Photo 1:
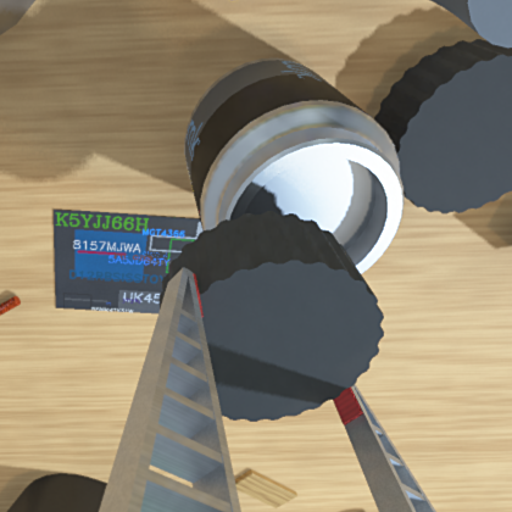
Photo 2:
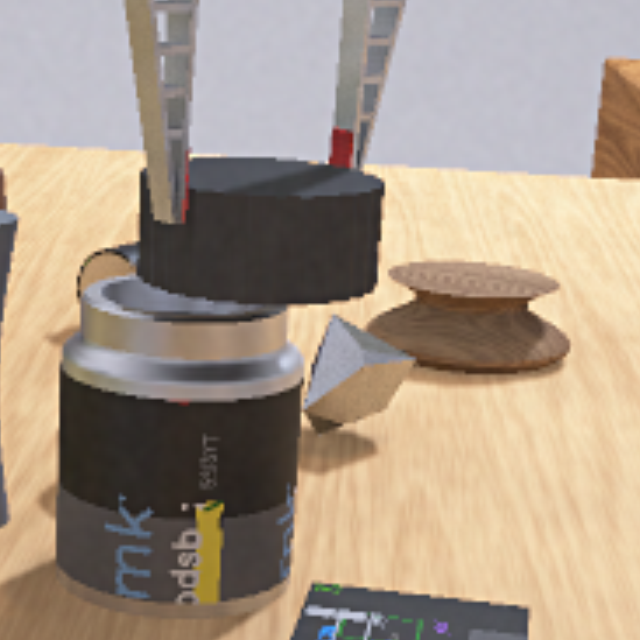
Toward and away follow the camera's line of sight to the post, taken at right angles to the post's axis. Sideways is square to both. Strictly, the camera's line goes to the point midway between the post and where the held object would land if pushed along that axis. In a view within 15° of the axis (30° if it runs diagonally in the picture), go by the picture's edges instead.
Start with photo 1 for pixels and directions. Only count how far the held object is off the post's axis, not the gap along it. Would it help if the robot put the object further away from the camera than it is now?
No
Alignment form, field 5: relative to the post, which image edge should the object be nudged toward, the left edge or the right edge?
Right edge
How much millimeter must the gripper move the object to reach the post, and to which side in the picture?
22.6 mm to the right
